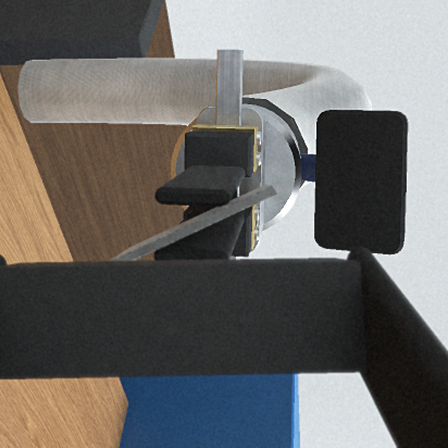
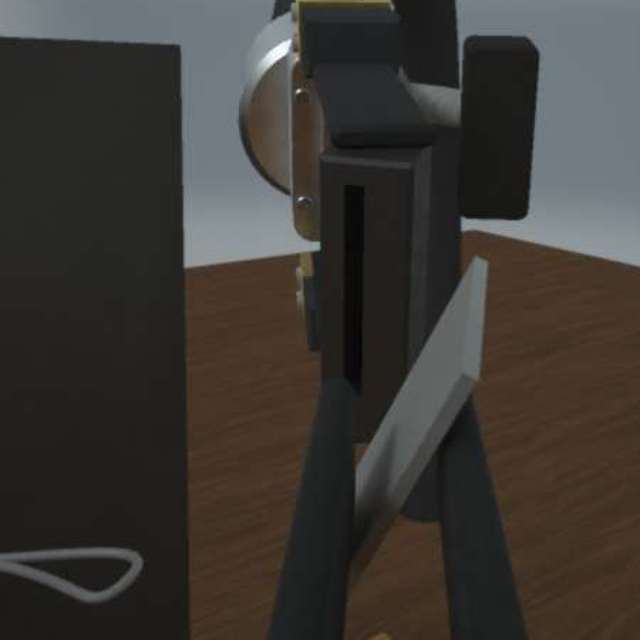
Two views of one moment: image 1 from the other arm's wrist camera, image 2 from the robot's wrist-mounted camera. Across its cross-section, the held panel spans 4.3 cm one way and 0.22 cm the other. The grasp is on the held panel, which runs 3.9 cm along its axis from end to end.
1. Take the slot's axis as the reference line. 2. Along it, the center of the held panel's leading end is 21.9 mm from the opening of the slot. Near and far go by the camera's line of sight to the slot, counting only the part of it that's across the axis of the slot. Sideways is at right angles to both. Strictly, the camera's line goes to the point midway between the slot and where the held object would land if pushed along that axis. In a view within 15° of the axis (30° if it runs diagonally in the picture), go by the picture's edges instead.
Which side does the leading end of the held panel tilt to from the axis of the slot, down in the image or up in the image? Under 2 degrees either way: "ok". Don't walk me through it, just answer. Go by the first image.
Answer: Down

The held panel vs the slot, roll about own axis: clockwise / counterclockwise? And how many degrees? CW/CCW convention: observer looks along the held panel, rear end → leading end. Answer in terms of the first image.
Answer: Clockwise, 24 degrees

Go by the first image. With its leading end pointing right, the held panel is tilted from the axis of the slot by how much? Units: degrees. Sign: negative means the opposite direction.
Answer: -5

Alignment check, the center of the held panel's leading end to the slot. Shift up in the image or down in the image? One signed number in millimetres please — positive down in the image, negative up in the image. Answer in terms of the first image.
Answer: 16.8

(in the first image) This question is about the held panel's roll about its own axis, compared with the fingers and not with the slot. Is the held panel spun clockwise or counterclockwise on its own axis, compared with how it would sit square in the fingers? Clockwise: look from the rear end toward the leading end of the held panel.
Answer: Clockwise

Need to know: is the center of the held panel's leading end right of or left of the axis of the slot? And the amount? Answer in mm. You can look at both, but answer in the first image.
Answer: Left, 0.4 mm

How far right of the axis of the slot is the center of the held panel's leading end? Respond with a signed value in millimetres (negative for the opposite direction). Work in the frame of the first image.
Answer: -0.4

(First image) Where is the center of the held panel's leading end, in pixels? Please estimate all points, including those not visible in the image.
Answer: (190, 228)

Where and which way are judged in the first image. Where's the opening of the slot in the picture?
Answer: (195, 316)

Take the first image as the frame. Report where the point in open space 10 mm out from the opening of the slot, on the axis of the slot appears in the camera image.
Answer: (194, 310)

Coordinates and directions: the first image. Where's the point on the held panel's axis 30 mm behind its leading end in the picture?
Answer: (197, 221)

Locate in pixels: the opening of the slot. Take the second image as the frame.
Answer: (353, 296)

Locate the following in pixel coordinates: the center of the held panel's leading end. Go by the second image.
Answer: (419, 368)

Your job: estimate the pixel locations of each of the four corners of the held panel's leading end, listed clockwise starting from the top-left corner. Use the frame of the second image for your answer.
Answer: (475, 255), (487, 261), (369, 470), (358, 465)

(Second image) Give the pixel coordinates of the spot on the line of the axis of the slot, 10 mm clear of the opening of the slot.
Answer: (339, 320)

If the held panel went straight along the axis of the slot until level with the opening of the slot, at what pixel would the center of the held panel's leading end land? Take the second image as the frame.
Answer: (441, 307)

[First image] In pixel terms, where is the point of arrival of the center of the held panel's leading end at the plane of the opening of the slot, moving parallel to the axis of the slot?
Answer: (193, 228)
